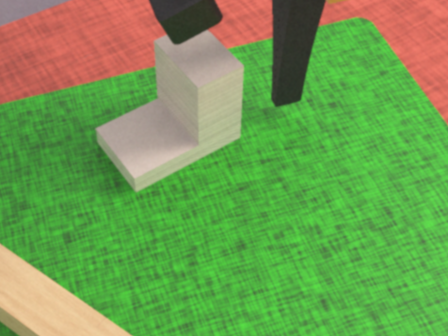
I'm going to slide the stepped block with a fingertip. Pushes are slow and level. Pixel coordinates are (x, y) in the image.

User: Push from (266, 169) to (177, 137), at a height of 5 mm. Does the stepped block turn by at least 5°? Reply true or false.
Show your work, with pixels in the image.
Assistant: In the image, it goes mostly left.
The center of mass is at (186, 103). Projected to the push's height, it's at (186, 125).
The push's line passes below the center of mass.
Pushing left, below the center of mass, turns it clockwise.
Answer: true
